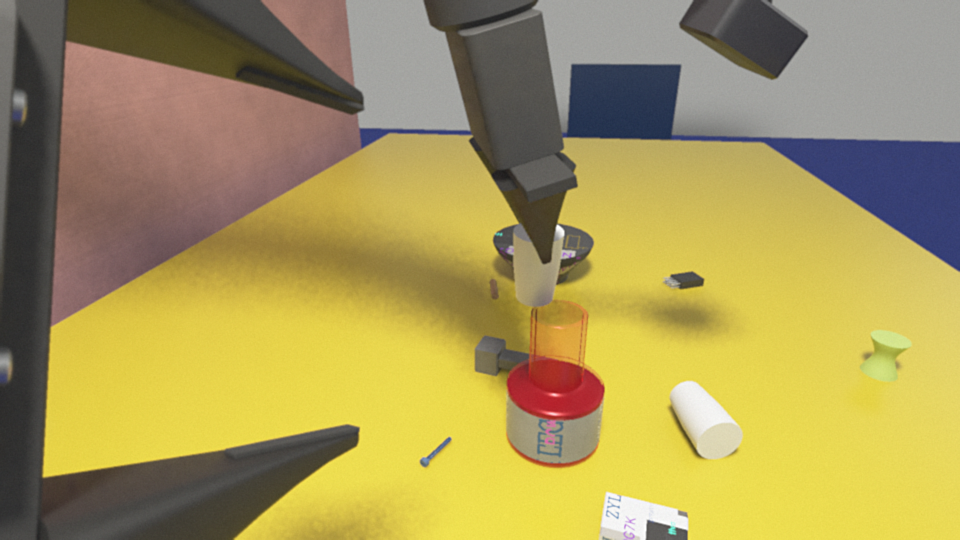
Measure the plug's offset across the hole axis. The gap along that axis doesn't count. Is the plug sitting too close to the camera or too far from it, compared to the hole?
Too far

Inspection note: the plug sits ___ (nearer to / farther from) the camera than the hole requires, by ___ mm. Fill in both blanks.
Farther from, 14 mm

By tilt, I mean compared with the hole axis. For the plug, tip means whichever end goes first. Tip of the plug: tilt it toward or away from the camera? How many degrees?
Toward, 6°

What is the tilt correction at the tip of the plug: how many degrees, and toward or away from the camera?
6° toward the camera

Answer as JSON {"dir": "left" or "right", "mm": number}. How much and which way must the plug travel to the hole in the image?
{"dir": "right", "mm": 15}
